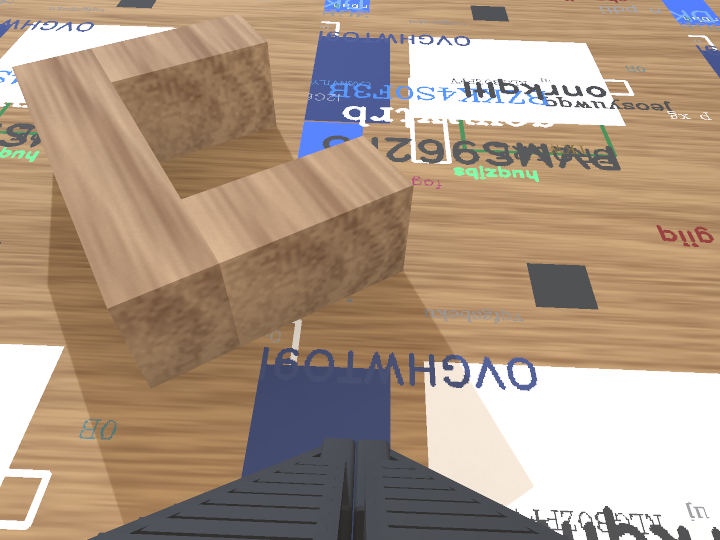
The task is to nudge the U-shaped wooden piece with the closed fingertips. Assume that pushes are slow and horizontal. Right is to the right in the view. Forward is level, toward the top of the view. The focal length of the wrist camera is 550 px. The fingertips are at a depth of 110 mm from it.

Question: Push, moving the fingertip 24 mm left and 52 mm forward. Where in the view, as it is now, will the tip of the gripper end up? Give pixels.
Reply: (266, 263)

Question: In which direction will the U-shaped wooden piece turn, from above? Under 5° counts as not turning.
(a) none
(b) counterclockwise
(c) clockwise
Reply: a

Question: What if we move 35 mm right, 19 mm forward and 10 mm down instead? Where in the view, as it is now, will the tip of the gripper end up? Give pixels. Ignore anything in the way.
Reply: (504, 397)

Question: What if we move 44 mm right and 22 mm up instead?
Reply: (617, 410)

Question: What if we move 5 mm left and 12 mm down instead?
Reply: (332, 481)
